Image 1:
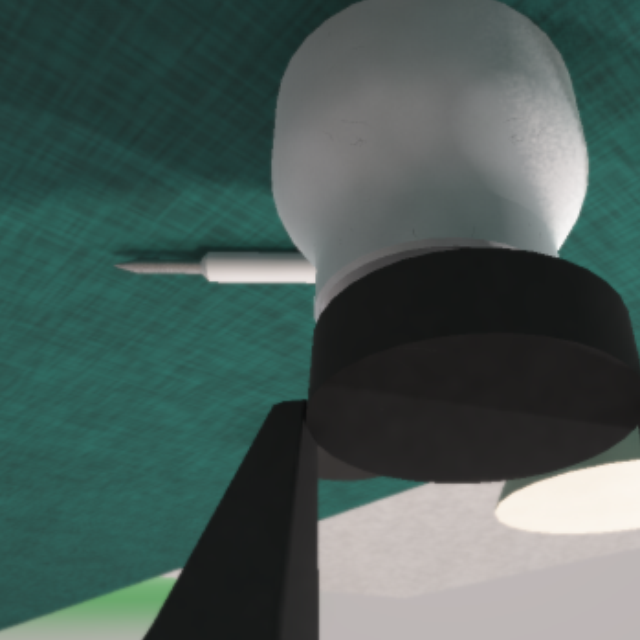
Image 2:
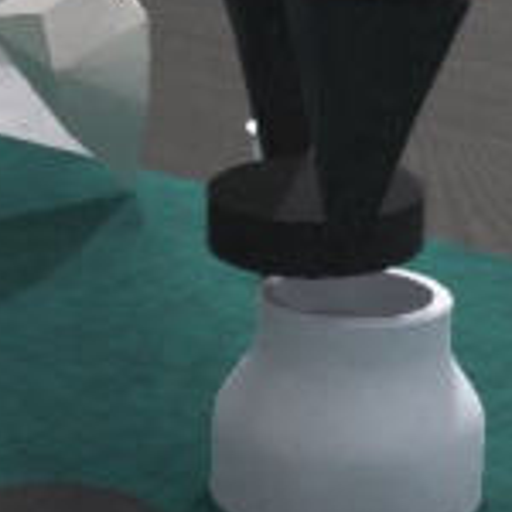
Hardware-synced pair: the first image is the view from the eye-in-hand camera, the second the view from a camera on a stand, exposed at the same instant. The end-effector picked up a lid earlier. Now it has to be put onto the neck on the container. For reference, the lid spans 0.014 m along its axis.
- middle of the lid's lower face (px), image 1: (471,349)
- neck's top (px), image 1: (441,321)
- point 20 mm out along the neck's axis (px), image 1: (448,416)
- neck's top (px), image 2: (354,292)
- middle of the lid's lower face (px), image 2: (315,242)
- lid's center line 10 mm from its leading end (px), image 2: (315,203)
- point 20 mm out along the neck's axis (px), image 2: (358,214)
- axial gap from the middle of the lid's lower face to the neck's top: 11.7 mm
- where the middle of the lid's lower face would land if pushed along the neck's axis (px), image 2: (314,287)
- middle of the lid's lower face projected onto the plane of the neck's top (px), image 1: (465,292)

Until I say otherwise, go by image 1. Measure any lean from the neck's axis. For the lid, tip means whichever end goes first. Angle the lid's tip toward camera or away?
toward

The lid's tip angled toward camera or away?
away

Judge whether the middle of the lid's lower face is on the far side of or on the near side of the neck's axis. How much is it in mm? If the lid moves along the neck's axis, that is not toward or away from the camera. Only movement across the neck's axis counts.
9.0 mm to the near side

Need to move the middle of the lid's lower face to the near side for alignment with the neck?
no

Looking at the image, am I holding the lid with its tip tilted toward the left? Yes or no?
No

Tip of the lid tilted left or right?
Right

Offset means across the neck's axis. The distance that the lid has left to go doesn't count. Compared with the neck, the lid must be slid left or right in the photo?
Left

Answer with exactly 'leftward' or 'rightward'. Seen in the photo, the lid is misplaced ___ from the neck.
rightward

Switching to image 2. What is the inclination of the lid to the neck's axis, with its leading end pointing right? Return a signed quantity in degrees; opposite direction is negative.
+2.4
